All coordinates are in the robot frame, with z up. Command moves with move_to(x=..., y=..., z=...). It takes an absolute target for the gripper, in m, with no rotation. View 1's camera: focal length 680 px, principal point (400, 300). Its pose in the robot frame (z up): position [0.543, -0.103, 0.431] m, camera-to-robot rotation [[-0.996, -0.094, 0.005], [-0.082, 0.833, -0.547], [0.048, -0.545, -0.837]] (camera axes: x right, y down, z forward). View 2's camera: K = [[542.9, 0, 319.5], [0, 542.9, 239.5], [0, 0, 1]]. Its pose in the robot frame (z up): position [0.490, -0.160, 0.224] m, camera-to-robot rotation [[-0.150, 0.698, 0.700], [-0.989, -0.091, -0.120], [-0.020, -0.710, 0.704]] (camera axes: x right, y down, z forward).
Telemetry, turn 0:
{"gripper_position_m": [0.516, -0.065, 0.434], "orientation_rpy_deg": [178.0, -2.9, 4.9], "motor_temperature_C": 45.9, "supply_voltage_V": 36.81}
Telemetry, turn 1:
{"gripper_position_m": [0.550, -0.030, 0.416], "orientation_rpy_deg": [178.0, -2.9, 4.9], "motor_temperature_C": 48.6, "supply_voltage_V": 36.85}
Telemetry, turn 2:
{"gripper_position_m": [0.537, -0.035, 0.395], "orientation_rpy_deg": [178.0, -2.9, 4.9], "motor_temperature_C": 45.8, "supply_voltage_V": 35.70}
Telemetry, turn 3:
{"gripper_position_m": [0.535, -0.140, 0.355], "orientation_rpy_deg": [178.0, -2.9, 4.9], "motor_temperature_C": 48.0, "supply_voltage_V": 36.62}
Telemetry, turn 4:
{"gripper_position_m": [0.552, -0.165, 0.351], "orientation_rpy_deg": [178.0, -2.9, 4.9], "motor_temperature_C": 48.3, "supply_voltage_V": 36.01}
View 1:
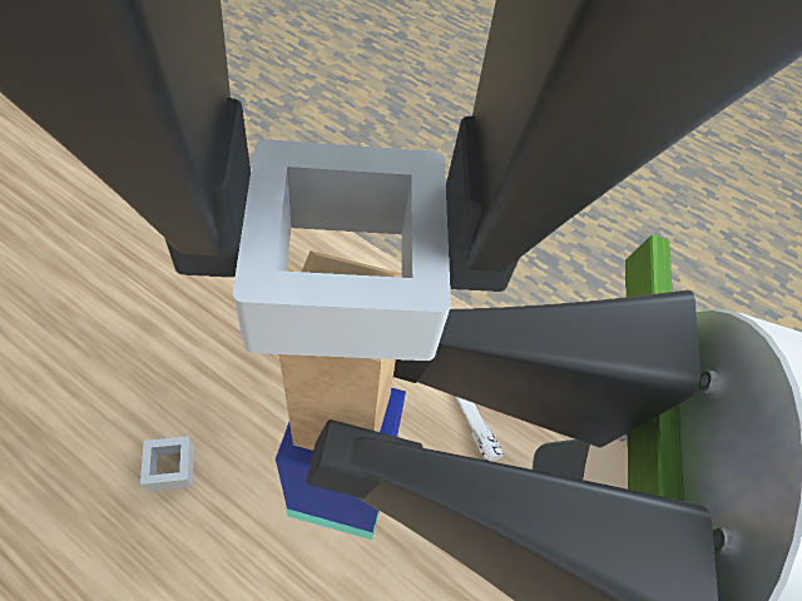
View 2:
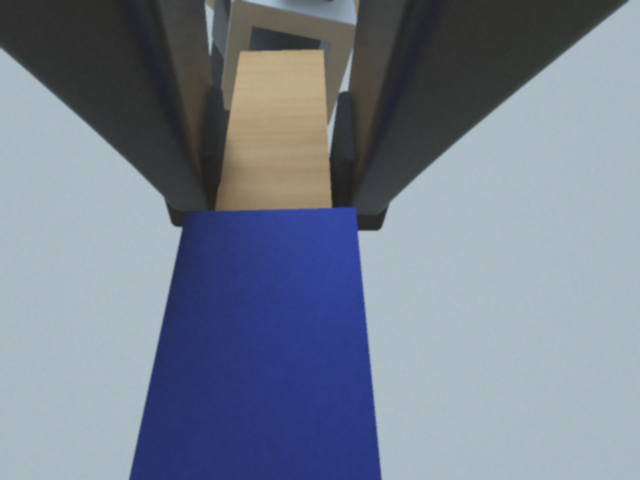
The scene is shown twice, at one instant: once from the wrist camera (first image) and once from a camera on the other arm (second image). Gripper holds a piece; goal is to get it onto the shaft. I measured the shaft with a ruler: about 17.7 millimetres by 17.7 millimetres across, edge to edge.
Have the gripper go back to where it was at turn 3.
move_to(x=0.535, y=-0.140, z=0.355)
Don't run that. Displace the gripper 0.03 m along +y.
move_to(x=0.552, y=-0.135, z=0.351)
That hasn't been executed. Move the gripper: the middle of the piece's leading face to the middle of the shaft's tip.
move_to(x=0.552, y=-0.165, z=0.345)
